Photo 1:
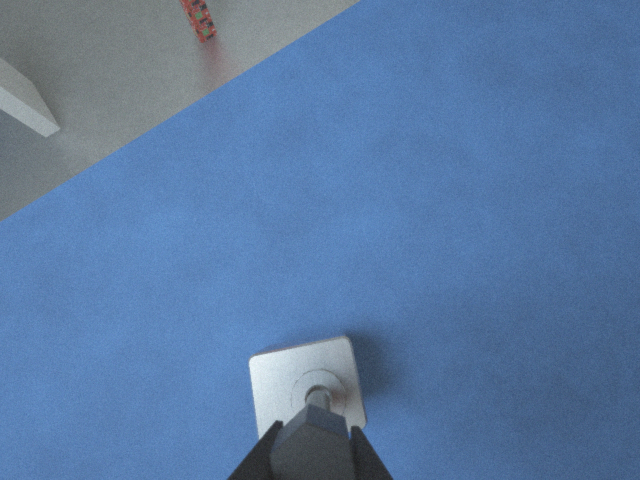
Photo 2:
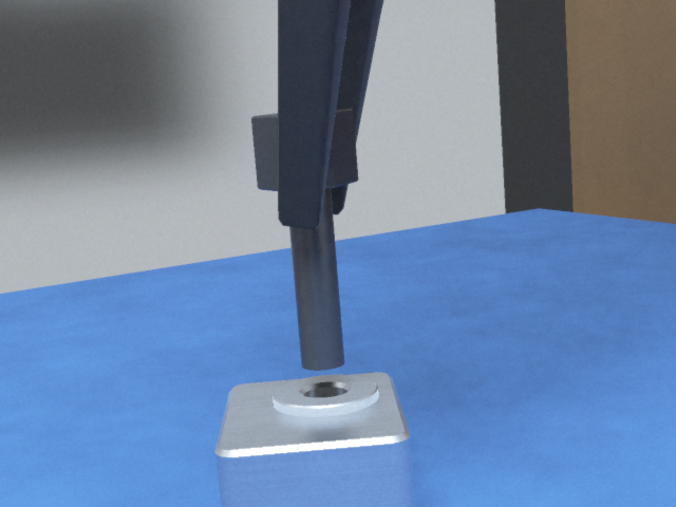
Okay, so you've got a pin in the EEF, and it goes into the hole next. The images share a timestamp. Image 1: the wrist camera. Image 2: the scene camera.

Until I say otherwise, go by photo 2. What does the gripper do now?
It's lined up and straight, so push it straight in.
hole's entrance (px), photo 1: [318, 399]
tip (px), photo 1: [318, 403]
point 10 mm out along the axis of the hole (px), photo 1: [318, 405]
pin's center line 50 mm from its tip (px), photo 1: [315, 450]
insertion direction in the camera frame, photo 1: [0.01, 0.23, 0.97]
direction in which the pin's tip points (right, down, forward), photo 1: [0.01, 0.23, 0.97]
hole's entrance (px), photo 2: [325, 389]
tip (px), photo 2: [323, 364]
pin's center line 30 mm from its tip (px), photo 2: [313, 249]
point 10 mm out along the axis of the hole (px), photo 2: [322, 352]
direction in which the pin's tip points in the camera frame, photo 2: [0.08, 0.98, 0.17]
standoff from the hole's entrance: 7 mm
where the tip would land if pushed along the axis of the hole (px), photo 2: [325, 389]
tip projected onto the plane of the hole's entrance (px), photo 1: [318, 399]
